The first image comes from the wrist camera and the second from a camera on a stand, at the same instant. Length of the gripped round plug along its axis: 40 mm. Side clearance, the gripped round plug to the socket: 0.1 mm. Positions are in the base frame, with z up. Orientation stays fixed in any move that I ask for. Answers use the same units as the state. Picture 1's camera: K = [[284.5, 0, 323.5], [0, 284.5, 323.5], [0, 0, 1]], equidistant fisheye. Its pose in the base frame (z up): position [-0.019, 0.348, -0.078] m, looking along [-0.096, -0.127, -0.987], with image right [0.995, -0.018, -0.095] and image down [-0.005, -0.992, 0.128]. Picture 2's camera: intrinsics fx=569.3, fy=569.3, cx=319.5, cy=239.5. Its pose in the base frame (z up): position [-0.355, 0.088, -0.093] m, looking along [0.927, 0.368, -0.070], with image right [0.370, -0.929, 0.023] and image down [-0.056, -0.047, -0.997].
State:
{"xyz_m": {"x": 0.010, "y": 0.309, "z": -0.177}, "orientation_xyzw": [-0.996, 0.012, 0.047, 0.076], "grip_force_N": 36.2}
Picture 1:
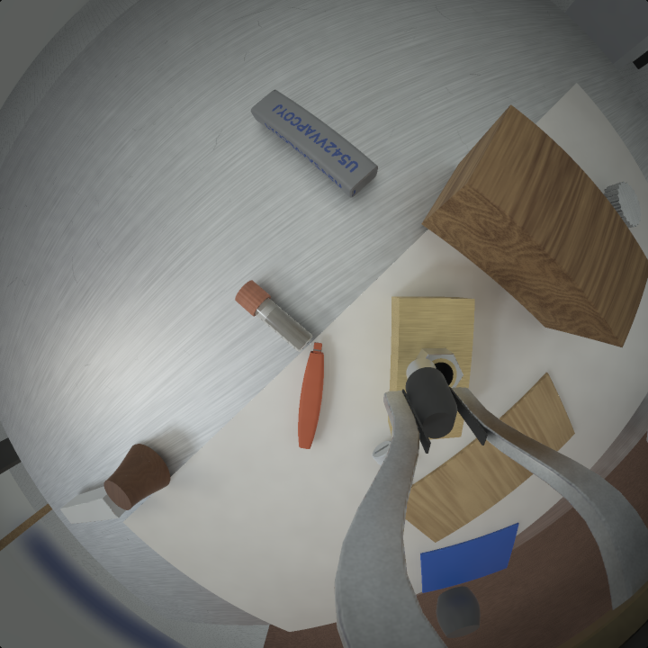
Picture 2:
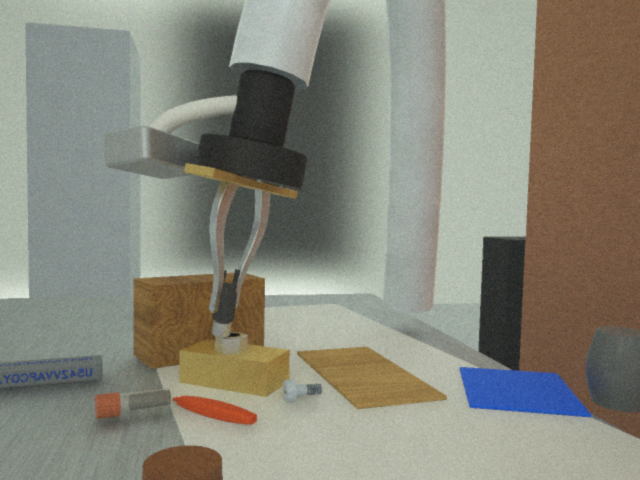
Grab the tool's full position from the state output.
{"x": 0.010, "y": 0.309, "z": -0.177}
